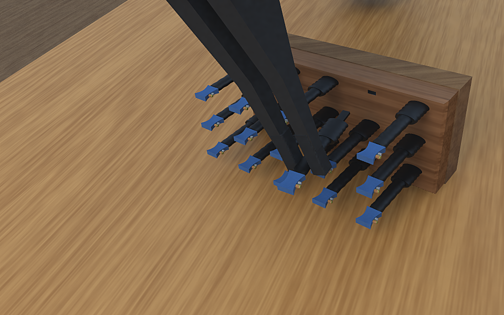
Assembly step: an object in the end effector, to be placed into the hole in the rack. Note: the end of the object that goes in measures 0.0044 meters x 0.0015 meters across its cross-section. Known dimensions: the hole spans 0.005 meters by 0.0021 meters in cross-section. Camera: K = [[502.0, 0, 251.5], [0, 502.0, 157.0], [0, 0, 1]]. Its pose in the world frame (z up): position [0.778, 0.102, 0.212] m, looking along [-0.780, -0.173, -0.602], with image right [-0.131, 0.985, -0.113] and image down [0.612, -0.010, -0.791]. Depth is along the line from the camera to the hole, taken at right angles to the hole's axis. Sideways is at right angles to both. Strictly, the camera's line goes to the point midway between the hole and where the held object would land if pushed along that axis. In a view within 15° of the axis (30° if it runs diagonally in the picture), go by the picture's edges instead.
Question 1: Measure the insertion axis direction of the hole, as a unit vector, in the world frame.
[-0.84, 0.55, 0.00]

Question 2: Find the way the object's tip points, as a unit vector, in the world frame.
[-0.89, 0.45, 0.09]

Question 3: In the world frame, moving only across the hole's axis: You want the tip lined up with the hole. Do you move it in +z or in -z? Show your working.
Move down in the image ≈ 1.0 mm, along [0.42, 0.64, -0.64]
Move away from the camera ≈ -2.5 mm, along [-0.35, -0.53, -0.77]
z: 1.0 × -0.64 + -2.5 × -0.77 = 1.3 mm
So: +z

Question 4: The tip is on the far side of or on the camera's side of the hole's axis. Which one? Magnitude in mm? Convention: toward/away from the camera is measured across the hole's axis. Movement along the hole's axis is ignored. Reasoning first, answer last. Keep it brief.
Tip at (346, 111), hole at (371, 92)
Gap along the axis ≈ 23.1 mm
Pushed straight in, it lands at (368, 93)
Its miss has a component of 3.3 px away from the camera
Scale that way ≈ 1.33 px/mm
Offset = 3.3 / 1.33 = 2.5 mm
So: Far side, 2.5 mm

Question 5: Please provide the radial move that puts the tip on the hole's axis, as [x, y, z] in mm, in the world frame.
[1.3, 2.0, 1.2]

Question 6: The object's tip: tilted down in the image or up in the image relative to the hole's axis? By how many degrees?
Up, 8°

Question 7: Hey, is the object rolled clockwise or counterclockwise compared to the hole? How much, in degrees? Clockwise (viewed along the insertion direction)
Can't tell exactly from this view: somewhere between 20° clockwise and 20° counterclockwise. I'd look again from closer, or from another side.

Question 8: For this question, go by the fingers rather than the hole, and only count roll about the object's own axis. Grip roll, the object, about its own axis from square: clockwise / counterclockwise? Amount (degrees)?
Unclear from this view: somewhere between 51° clockwise and 12° clockwise. I'd look again from closer, or from another side.
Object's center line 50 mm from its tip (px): (302, 168)
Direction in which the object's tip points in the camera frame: [0.55, -0.62, 0.56]
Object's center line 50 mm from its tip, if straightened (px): (292, 158)
